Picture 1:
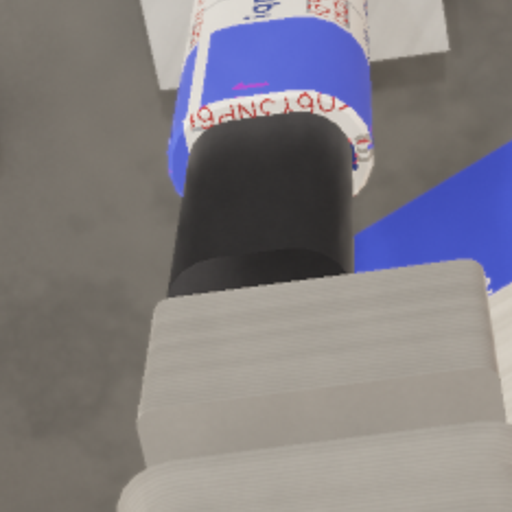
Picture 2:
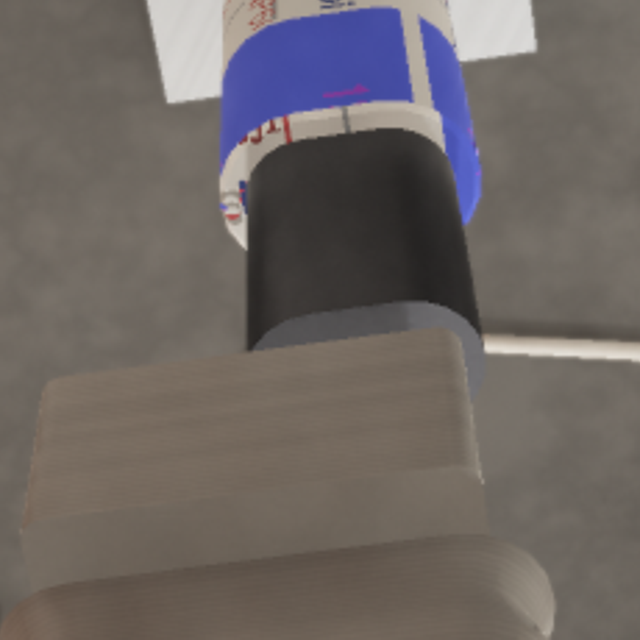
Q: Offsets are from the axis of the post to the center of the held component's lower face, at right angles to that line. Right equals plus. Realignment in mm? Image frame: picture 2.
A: 8 mm
